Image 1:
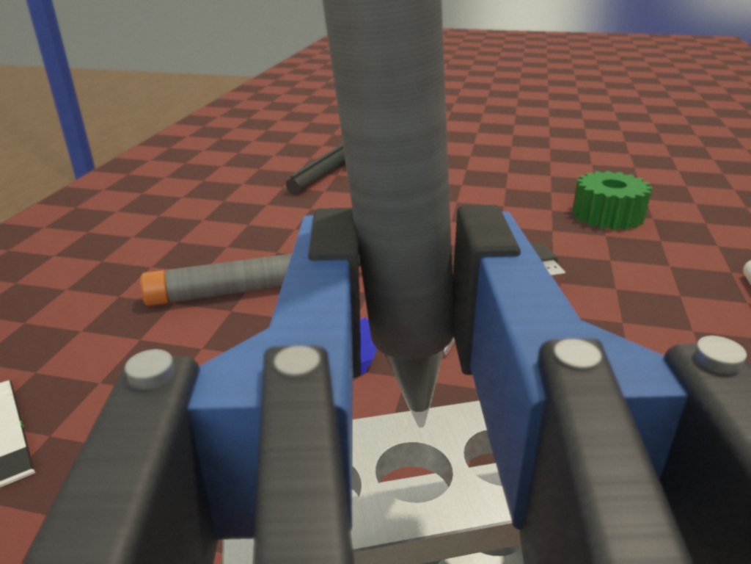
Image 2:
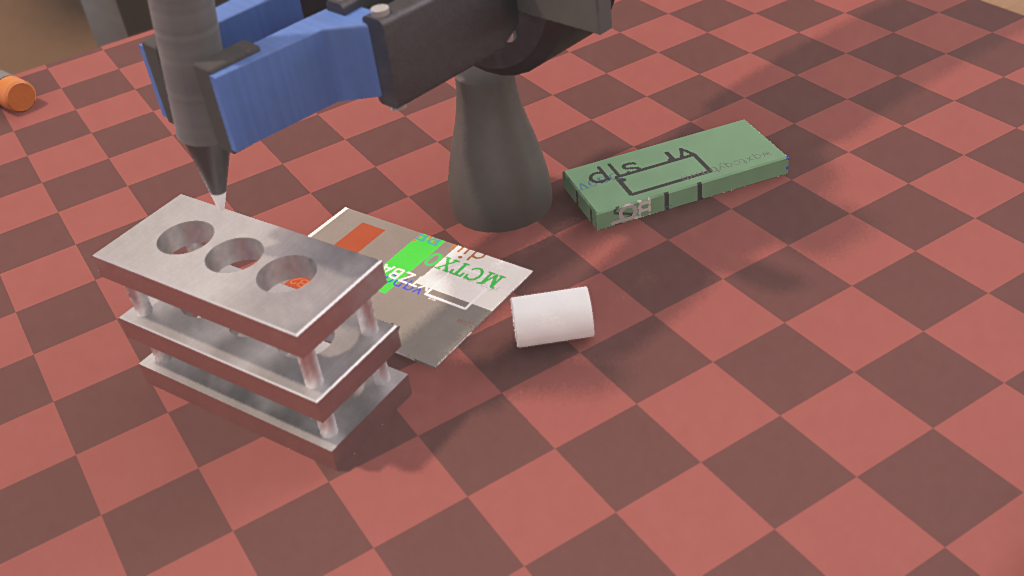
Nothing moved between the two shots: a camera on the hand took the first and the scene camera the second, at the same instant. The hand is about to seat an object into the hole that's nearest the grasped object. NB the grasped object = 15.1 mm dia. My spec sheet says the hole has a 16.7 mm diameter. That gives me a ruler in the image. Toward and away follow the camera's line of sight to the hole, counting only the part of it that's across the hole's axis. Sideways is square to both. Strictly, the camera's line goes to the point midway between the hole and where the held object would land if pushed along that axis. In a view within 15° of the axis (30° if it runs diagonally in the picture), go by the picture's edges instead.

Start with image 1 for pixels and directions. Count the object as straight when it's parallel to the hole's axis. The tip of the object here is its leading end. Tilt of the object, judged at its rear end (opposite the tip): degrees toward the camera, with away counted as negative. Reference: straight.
4°

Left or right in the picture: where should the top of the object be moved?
Right

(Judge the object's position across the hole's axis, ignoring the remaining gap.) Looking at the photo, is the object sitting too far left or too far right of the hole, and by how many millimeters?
Too far right, 1.1 mm

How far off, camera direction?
0.9 mm too close to the camera.
